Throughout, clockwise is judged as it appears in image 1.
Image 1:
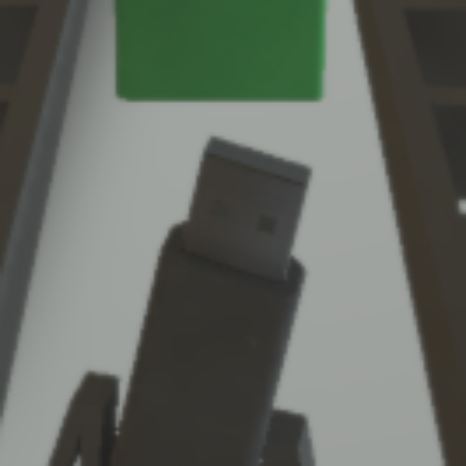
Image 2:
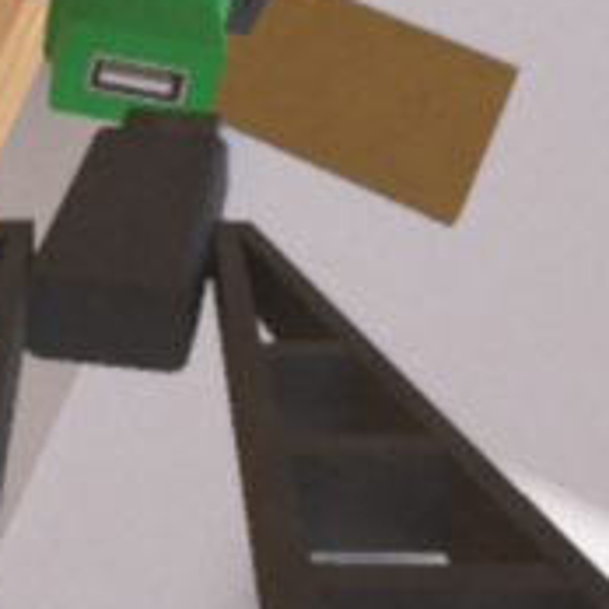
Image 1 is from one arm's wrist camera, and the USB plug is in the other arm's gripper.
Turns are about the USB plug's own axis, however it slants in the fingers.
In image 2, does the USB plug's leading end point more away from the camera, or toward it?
Away
